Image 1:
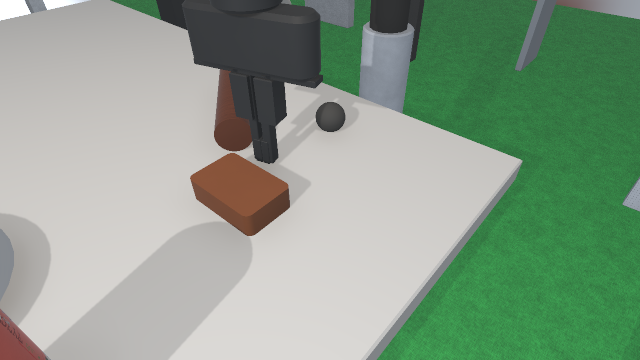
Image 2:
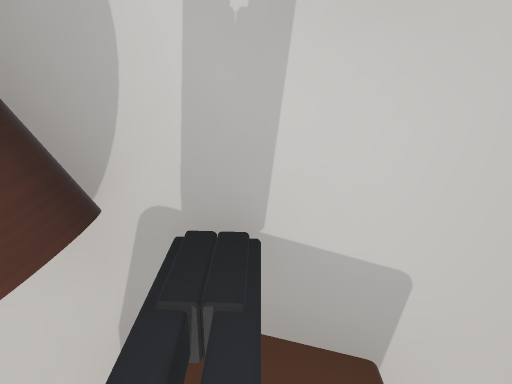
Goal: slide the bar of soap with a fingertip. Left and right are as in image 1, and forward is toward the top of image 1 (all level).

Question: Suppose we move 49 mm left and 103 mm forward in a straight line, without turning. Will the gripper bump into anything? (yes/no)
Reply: yes
